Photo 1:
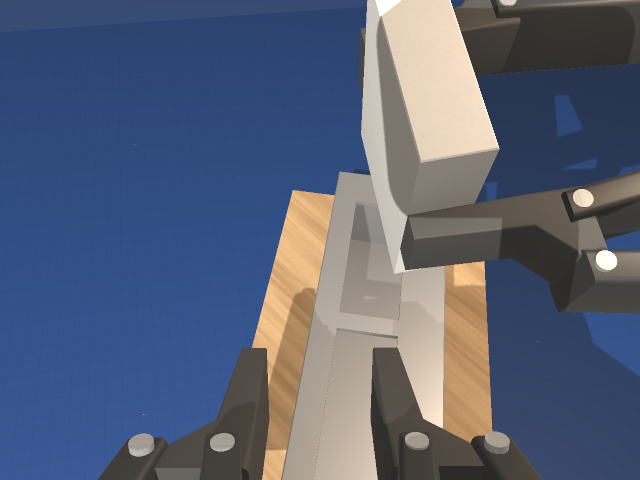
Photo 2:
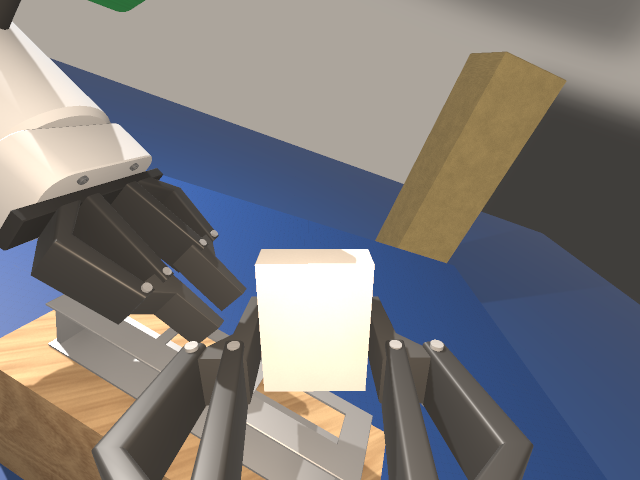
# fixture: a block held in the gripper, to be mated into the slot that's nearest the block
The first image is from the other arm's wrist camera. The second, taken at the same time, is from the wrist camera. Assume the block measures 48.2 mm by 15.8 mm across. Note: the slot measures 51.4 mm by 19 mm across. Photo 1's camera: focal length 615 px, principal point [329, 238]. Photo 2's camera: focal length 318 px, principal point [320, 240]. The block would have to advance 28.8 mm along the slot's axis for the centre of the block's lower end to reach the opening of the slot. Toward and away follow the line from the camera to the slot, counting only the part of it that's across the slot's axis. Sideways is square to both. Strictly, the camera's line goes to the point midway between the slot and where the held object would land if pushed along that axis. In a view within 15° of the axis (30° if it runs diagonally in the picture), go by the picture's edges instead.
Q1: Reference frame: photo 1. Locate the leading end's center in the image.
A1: [401, 196]
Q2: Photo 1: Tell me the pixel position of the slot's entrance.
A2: [375, 255]
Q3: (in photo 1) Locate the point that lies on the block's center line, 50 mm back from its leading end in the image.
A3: [420, 103]
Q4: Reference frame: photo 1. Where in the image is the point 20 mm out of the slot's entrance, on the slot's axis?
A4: [382, 214]
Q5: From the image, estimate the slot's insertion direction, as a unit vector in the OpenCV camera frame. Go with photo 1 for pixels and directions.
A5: [-0.05, 0.67, 0.74]
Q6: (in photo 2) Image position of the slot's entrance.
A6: [300, 404]
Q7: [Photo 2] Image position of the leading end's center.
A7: [314, 379]
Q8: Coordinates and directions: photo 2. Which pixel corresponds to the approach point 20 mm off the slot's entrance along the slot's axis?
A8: [312, 382]
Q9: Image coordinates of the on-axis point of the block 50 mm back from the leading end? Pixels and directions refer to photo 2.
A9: [314, 291]
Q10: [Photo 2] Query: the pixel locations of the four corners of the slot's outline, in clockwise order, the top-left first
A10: [268, 369], [346, 413], [337, 444], [252, 394]
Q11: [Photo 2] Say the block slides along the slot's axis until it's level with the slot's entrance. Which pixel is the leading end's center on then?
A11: [297, 412]
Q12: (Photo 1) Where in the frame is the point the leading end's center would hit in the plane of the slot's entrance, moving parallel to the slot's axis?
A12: [390, 257]
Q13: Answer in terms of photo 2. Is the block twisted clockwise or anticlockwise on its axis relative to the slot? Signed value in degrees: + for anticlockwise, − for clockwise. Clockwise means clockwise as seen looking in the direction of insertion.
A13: +18
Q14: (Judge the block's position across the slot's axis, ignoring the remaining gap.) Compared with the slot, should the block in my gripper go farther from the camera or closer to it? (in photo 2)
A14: It should go farther from the camera.
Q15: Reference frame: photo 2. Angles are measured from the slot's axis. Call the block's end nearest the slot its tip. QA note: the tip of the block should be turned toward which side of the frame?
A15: Left
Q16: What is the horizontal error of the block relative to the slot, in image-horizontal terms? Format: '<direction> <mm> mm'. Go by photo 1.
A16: right 5.1 mm
